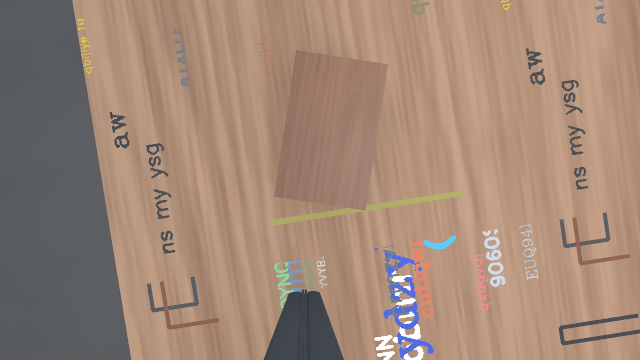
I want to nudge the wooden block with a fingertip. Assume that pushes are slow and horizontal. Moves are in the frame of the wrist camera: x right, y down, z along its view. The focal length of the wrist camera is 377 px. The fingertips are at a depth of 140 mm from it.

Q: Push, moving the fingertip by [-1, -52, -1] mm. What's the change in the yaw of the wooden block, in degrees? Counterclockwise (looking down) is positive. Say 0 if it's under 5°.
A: -10

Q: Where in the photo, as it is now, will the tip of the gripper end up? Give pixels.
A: [302, 159]

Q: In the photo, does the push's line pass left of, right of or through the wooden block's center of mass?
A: Left of it
